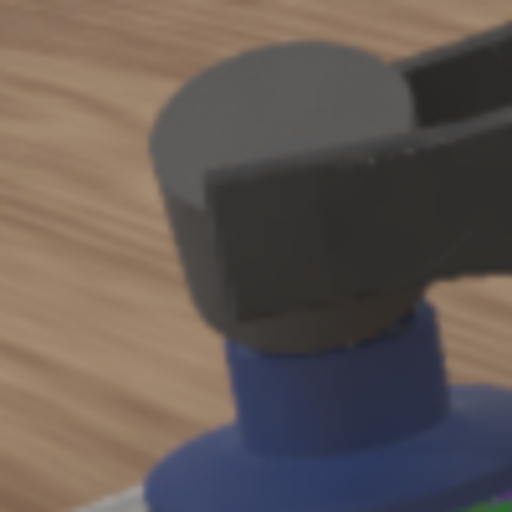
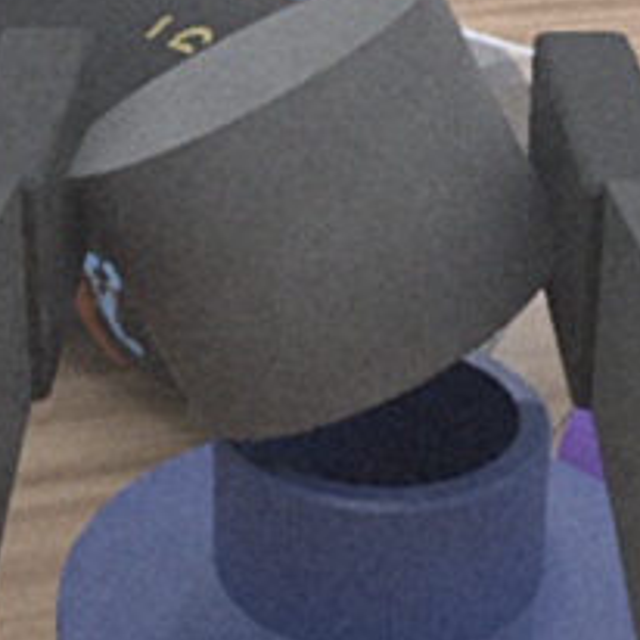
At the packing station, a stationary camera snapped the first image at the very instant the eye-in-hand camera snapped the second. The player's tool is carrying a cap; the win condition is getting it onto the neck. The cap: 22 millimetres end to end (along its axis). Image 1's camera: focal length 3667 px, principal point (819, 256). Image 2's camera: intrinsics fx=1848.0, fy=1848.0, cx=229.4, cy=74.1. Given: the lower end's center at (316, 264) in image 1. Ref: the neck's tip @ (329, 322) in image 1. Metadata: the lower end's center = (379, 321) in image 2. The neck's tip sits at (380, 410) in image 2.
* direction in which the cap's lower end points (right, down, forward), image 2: [0.47, 0.87, 0.18]
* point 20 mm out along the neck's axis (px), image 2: (386, 164)
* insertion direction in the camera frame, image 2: [0.01, 0.94, 0.35]
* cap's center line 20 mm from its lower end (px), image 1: (283, 137)
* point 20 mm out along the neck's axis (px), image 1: (301, 158)

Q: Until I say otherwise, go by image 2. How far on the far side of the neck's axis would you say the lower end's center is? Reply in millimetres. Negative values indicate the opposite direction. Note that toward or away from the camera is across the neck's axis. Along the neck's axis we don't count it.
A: 0
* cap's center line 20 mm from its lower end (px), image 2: (253, 86)

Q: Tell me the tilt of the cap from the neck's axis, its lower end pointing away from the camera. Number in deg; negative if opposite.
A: -6

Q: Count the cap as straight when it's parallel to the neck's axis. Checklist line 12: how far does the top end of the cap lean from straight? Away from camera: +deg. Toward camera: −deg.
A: 6°
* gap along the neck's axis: 7 mm

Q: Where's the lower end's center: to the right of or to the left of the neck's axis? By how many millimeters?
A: 0 mm
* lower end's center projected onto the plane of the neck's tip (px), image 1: (326, 323)
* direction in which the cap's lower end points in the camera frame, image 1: [0.09, 0.73, 0.68]
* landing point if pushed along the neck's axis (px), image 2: (377, 407)
